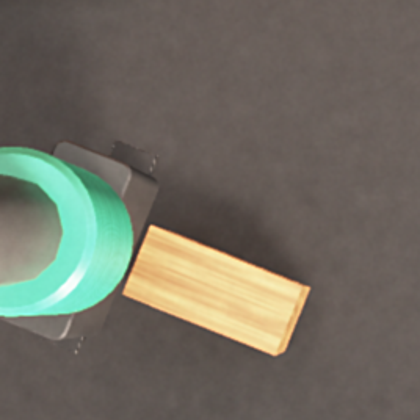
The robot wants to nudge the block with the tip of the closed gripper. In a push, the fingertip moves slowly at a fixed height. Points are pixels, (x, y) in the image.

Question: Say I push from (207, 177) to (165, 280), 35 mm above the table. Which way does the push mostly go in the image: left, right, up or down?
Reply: down

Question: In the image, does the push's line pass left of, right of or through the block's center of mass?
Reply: Left of it

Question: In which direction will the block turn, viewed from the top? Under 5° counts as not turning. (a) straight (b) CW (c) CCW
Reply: c
